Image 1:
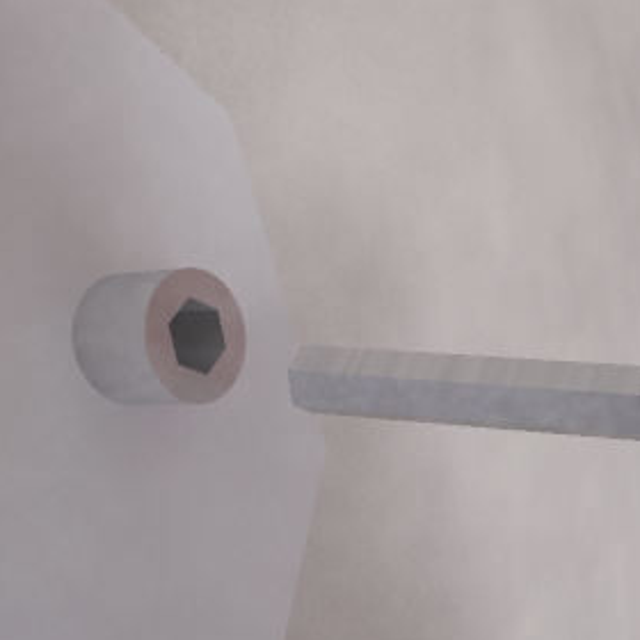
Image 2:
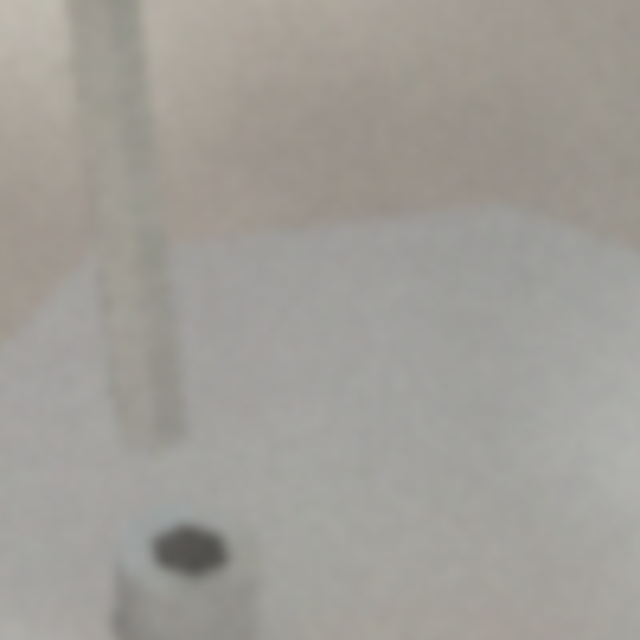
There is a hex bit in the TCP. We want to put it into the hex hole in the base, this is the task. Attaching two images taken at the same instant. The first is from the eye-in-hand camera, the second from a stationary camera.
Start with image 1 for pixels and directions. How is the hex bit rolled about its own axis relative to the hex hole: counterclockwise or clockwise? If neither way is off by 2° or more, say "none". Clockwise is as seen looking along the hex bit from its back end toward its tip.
none

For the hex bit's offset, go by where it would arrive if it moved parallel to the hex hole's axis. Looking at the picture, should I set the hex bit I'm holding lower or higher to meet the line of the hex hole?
higher

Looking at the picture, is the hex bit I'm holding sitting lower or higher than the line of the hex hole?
lower

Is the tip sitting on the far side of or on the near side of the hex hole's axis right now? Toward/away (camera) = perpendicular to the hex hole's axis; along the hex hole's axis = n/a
far side

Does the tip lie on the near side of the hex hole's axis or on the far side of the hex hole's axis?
far side

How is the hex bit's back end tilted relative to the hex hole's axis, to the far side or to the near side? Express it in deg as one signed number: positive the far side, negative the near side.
8.5

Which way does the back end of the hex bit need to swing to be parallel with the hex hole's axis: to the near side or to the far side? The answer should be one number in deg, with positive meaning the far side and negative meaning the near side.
-8.5
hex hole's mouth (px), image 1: [198, 336]
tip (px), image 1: [303, 379]
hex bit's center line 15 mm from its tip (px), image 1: [471, 391]
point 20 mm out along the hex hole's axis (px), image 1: [399, 328]
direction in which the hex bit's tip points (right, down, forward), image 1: [-0.96, -0.08, 0.28]
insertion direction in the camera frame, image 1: [-0.90, -0.01, 0.43]
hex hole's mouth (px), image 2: [190, 550]
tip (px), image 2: [153, 436]
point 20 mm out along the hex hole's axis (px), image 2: [203, 349]
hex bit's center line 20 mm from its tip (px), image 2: [127, 215]
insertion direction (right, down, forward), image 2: [-0.07, 0.72, 0.69]
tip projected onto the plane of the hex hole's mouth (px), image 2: [148, 514]
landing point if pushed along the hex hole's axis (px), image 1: [231, 380]

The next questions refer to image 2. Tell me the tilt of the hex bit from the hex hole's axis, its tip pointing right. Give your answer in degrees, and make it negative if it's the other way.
8.2
